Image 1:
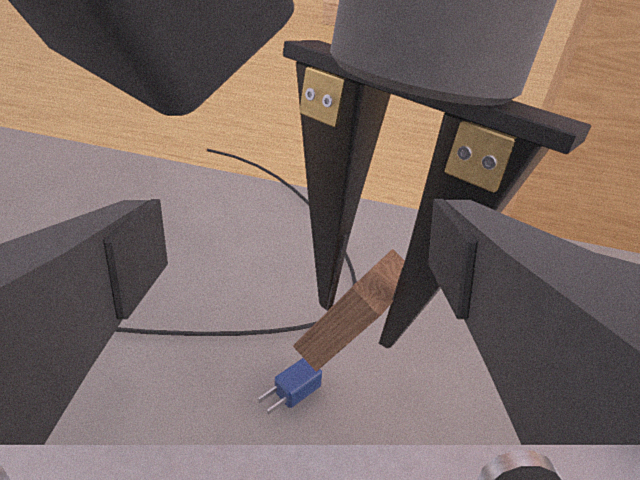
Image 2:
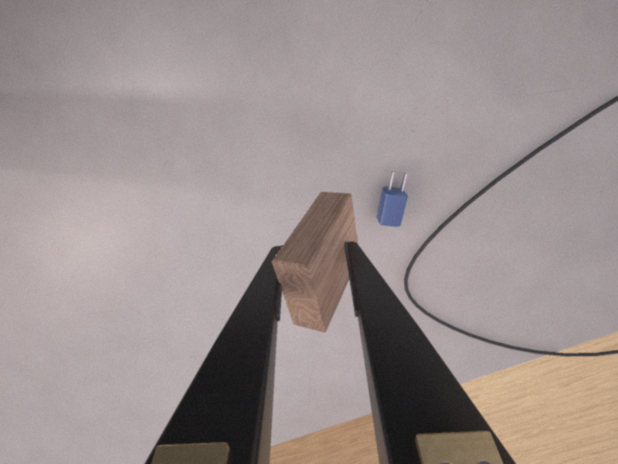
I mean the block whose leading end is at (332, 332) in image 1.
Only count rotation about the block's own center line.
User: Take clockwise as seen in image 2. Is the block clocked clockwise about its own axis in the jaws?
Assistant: yes
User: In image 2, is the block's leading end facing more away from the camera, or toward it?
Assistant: toward
